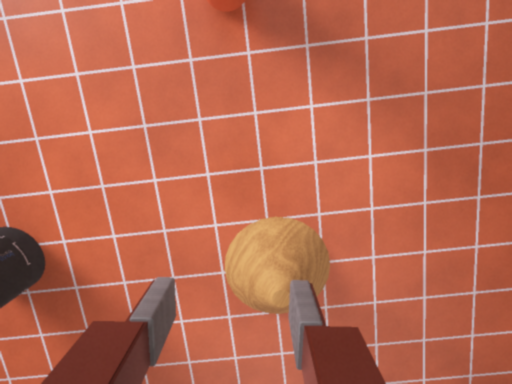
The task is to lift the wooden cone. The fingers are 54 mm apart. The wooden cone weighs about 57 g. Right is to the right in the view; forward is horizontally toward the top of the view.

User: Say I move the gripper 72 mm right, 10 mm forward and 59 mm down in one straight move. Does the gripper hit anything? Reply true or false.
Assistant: false

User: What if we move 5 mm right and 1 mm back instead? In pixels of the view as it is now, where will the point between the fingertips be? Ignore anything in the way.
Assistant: [243, 300]

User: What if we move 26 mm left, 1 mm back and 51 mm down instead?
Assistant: [199, 255]

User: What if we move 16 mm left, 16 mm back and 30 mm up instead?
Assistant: [186, 378]

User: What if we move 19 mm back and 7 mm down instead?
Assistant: [234, 323]

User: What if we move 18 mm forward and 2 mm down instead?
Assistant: [232, 261]

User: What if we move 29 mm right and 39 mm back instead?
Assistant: [290, 369]
